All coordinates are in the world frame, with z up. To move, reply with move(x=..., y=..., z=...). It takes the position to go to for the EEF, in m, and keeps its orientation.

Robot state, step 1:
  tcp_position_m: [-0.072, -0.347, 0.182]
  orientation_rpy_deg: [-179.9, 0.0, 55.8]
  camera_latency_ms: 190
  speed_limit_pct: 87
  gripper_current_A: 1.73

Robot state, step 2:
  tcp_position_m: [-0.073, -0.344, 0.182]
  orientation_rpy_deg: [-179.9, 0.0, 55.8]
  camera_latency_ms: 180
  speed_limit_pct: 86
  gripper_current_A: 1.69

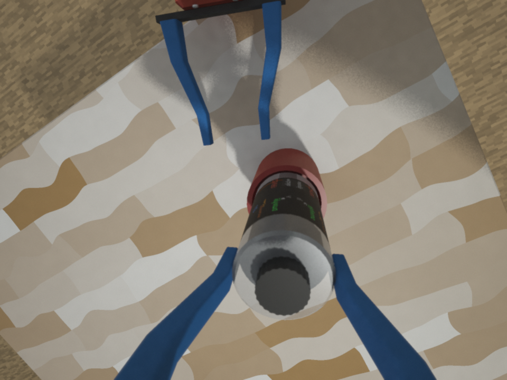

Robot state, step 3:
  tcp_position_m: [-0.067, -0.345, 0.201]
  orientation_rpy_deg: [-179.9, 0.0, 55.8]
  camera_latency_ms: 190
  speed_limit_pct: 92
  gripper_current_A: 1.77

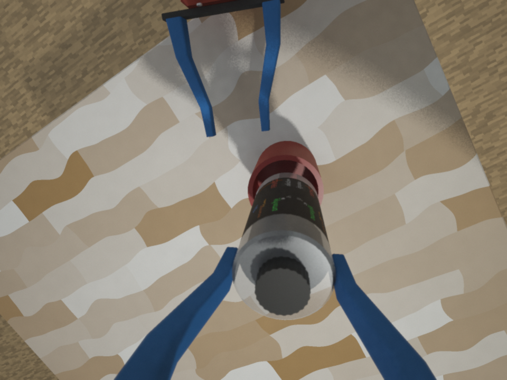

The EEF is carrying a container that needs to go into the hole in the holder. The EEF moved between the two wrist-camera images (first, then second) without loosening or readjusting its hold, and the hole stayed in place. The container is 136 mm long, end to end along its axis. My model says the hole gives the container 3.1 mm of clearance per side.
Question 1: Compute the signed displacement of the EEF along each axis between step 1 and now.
[0.005, 0.002, 0.019]

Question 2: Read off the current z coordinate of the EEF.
0.201 m
